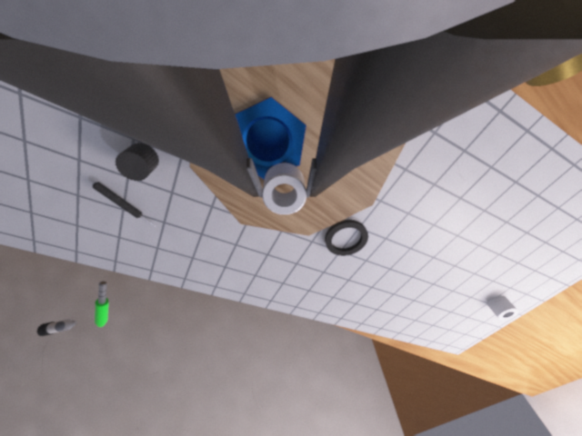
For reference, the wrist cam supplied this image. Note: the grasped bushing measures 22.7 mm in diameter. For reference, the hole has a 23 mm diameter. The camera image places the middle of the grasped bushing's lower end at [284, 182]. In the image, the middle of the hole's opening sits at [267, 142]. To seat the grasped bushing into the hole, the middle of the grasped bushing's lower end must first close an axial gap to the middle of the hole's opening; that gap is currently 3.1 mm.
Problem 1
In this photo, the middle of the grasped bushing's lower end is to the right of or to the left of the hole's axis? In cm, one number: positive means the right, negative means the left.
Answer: 0.83
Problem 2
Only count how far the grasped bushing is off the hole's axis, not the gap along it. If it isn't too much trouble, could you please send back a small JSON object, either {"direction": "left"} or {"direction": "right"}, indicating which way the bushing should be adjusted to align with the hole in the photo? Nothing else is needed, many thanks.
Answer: {"direction": "left"}
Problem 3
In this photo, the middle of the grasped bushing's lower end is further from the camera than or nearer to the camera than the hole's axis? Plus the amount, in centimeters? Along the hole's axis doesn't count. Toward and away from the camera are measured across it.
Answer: 2.21 cm further
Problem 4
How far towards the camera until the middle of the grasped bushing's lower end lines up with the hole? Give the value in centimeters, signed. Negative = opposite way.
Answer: 2.21
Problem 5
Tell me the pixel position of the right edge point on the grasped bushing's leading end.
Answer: [304, 182]
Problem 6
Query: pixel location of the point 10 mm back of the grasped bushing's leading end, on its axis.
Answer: [284, 189]
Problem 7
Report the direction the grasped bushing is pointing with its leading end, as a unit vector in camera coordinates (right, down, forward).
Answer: [-0.02, -0.50, 0.87]
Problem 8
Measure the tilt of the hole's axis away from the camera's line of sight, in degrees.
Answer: 18.1
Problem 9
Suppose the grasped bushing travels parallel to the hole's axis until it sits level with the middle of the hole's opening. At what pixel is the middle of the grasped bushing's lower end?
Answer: [284, 180]
